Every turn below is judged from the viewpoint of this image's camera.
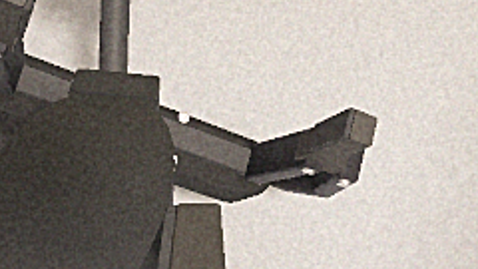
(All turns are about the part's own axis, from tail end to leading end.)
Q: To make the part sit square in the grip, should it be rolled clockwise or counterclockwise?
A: Counterclockwise
